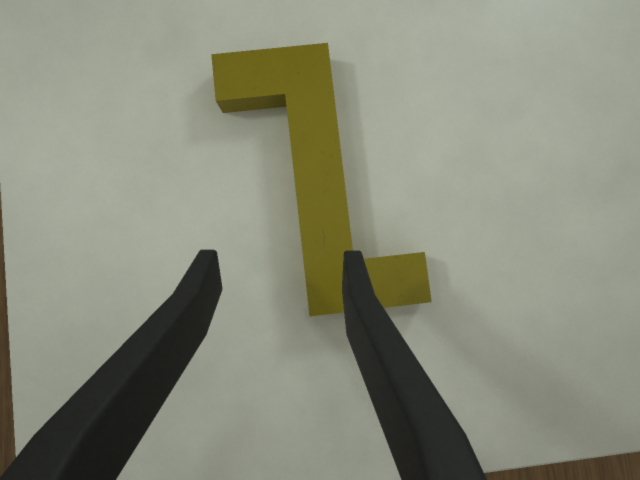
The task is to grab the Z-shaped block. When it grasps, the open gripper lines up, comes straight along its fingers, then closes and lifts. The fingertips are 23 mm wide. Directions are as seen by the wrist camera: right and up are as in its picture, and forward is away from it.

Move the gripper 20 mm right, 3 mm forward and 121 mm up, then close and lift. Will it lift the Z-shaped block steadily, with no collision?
No

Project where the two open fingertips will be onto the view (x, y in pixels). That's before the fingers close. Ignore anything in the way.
(266, 4) and (386, 6)

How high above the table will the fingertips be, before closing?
59 mm
